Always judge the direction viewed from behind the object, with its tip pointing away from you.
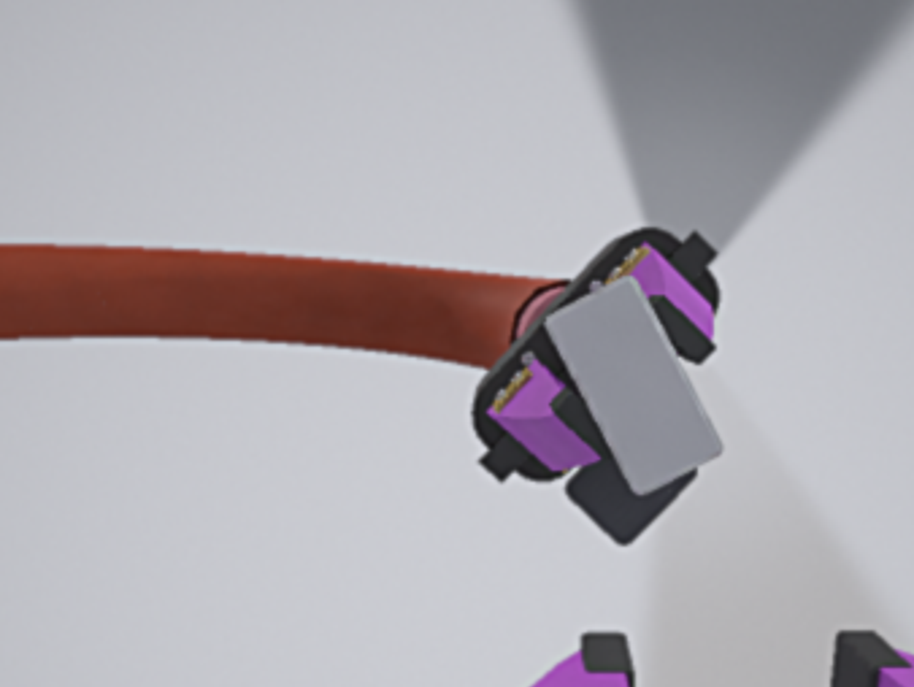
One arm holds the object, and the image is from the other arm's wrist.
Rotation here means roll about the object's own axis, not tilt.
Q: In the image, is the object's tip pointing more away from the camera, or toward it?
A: toward

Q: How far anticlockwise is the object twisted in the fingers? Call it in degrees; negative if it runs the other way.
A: 19

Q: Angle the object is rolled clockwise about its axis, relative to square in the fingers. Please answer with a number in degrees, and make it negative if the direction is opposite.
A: -19
